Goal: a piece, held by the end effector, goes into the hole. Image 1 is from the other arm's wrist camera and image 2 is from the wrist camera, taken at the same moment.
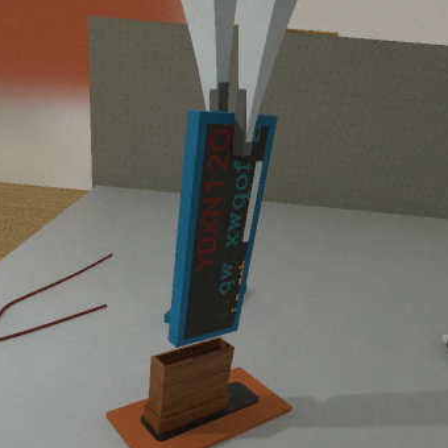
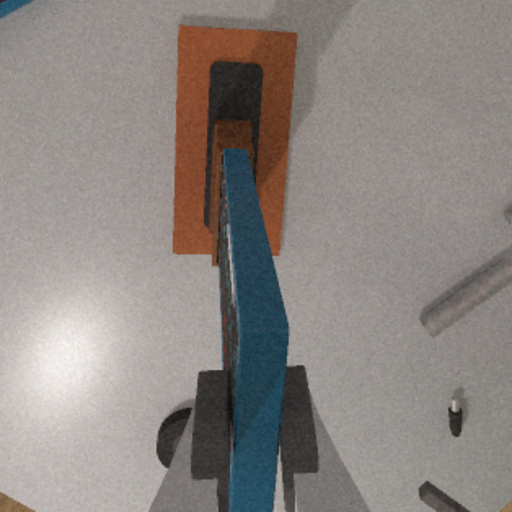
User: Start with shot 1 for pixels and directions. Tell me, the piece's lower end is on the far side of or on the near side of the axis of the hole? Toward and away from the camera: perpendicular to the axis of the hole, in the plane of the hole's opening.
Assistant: far side
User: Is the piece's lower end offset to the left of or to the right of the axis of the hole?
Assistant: right
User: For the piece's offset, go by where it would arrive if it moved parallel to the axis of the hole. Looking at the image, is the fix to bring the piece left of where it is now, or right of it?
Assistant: The fix is to bring it left.
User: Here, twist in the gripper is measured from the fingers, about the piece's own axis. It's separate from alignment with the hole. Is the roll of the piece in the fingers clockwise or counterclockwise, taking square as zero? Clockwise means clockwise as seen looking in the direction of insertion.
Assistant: clockwise
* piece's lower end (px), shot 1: [203, 336]
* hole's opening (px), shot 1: [194, 351]
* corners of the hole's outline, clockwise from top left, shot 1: [155, 356], [219, 338], [230, 346], [165, 366]
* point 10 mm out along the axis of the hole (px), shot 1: [195, 338]
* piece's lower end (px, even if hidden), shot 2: [232, 203]
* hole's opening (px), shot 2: [232, 211]
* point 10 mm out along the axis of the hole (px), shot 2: [233, 219]
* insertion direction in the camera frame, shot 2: [-0.09, -0.26, 0.96]
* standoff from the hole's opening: 9.7 mm
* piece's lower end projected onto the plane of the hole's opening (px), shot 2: [231, 195]
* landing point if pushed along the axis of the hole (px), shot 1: [202, 348]
